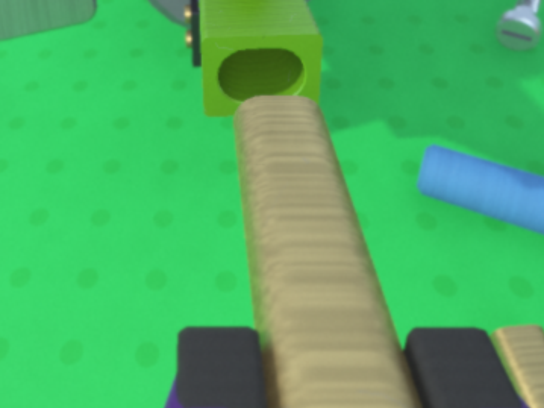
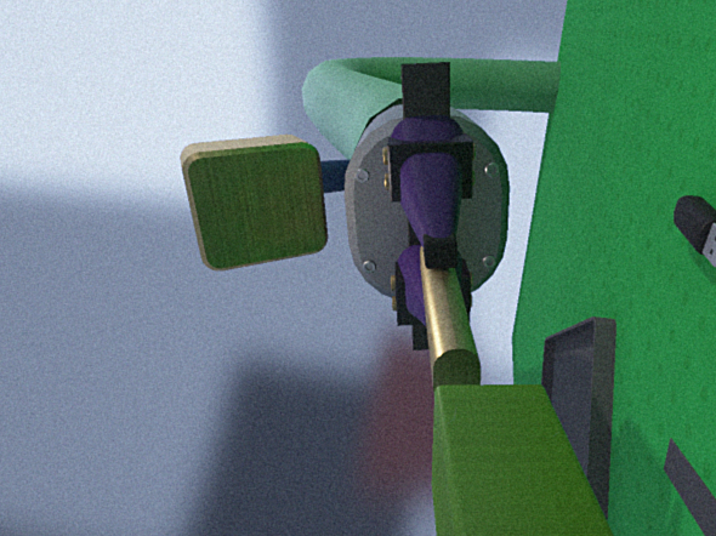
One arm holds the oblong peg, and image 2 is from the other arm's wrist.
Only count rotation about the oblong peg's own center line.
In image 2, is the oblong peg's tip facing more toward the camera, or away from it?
Toward
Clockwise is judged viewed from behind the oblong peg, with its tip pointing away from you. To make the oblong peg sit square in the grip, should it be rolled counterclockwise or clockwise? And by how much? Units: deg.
0°
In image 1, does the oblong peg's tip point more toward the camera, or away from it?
Away
